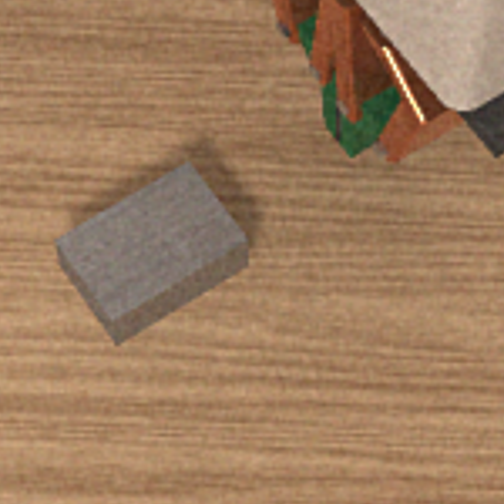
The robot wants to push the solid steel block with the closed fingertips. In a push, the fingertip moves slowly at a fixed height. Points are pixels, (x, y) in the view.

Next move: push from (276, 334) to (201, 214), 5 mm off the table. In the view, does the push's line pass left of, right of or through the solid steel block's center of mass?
Right of it

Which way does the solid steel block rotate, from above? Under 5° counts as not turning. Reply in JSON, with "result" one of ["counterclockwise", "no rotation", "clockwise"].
{"result": "counterclockwise"}
